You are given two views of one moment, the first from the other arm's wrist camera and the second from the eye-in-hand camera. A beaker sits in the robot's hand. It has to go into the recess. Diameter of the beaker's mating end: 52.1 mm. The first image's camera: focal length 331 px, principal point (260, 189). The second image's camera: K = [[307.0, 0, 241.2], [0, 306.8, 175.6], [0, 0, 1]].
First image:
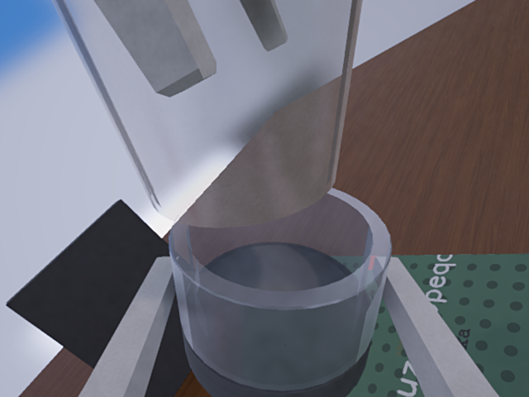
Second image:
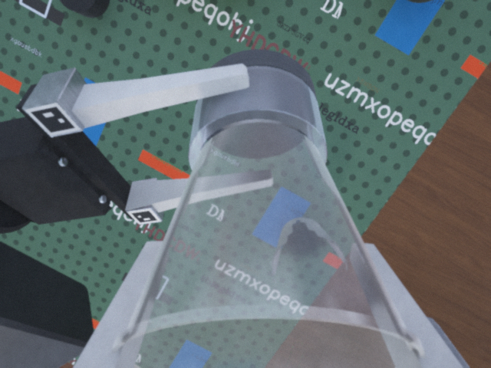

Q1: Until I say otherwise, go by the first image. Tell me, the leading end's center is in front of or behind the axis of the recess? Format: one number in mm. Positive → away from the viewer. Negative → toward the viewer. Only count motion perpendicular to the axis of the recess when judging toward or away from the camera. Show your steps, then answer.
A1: The first image: leading end at (243, 177), recess at (278, 224)
The second image: leading end at (258, 173), recess at (257, 162)
Let g be the gap along the axis, d the offset away from the first image's camera, and s the offset to the right in the first image
s ≈ -10.5 mm
In the first image it looks 13.1 mm out along the axis: 0.83 g + 0.55 d + 0.03 s = 13.1
In the second image it looks 0.4 mm across the axis (right is positive): 0.99 d + 0.16 s = 0.4
Solving: g = 14.8 mm, d = 2.1 mm
=> 2.1
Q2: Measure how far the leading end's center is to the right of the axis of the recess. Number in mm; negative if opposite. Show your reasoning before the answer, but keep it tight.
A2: Leading end at (243, 177), recess at (278, 224)
Gap along the axis ≈ 14.8 mm
Pushed straight in, it lands at (244, 220)
Its miss has a component of 34.4 px to the left
Scale that way ≈ 3.27 px/mm
Offset = 34.4 / 3.27 = 10.5 mm
=> -10.5
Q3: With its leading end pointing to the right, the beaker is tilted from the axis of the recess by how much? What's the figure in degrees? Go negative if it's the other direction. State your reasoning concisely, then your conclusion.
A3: Leading end at (243, 177)
30 mm back along its center line: (226, 67)
If it were straight, that would be at (240, 67)
The difference has a component of 13.8 px to the left
At about 4.06 px/mm, that's 13.8 / 4.06 = 3.4 mm
Its rear end leans asin(3.4 / 30) = 7° that way, so its leading end points to the right
=> 7
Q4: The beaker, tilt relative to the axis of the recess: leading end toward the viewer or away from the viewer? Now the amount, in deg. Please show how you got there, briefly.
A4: If it were straight, the beaker would be seen about 65° from end-on
It's seen about 66° from end-on
Its rear end leans 66 - 65 = 1° away from the viewer, so its leading end points toward the viewer
=> 1° toward
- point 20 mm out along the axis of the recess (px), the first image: (280, 163)
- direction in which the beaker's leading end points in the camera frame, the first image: [0.11, 0.89, 0.44]
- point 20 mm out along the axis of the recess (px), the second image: (258, 198)
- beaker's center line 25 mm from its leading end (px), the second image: (259, 223)
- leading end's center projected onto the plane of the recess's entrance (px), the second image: (257, 147)
